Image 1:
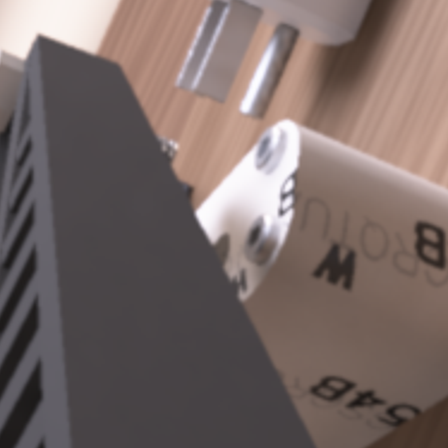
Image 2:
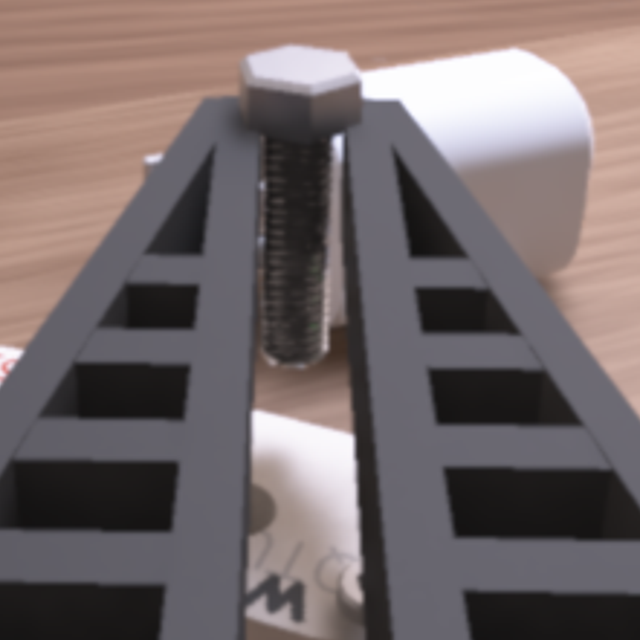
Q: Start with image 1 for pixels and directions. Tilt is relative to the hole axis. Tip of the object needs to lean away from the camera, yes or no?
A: Yes

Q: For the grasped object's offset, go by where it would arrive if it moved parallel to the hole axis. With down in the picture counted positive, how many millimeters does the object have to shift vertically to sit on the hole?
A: 9.4 mm

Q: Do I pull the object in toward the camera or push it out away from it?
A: Pull it in toward the camera, 6.6 mm.
